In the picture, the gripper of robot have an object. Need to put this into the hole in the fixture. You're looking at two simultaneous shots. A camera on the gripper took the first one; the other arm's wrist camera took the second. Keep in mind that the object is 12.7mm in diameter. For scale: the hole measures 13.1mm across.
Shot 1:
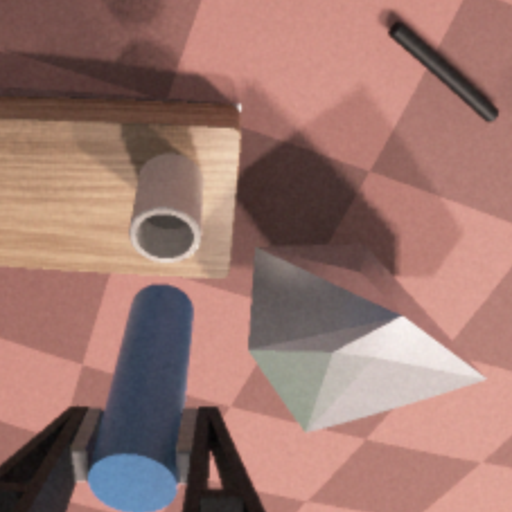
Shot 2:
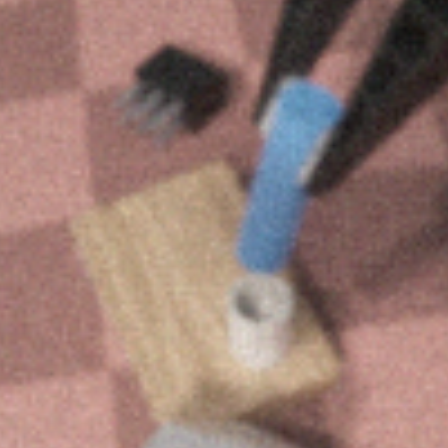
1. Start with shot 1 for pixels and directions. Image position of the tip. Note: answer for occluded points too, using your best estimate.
(162, 311)
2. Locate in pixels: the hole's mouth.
(164, 236)
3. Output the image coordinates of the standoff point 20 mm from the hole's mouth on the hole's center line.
(157, 299)
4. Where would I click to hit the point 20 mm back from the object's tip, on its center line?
(151, 371)
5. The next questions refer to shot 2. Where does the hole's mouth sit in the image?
(259, 301)
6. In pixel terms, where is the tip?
(261, 253)
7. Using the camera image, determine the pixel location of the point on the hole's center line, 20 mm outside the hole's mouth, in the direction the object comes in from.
(259, 257)
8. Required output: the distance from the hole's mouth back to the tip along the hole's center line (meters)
0.0234
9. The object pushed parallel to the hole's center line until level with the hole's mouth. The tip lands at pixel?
(262, 304)
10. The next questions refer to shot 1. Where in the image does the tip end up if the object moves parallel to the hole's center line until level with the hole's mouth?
(169, 236)
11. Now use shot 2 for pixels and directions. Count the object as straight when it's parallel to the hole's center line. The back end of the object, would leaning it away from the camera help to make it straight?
No
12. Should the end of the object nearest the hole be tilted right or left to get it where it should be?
right
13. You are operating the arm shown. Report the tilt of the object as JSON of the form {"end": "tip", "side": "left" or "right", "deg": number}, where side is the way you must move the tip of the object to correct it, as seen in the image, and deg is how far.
{"end": "tip", "side": "right", "deg": 12}
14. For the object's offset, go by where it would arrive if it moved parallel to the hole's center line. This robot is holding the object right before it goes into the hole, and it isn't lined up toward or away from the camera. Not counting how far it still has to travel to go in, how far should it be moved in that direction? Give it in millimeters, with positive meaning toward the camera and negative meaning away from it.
-1.0 mm
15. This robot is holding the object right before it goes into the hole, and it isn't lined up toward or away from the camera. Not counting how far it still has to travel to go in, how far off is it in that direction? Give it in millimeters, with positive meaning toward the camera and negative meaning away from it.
+1.0 mm
